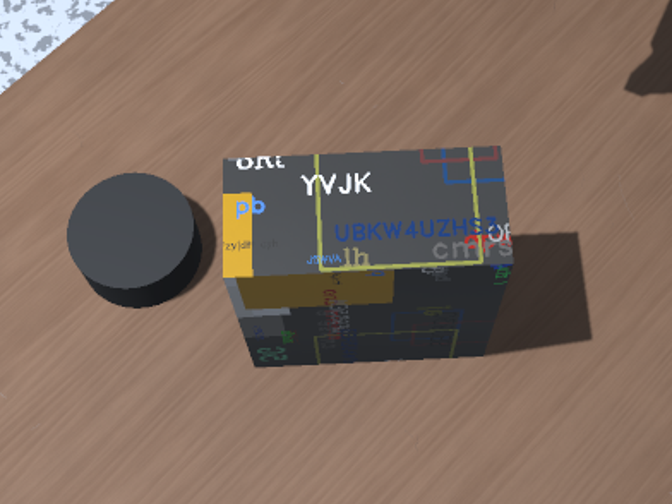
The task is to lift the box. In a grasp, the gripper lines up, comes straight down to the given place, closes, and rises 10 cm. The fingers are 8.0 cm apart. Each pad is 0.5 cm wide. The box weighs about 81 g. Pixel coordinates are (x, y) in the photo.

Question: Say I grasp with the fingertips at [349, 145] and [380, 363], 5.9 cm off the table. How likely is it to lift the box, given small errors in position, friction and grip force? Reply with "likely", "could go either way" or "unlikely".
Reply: likely
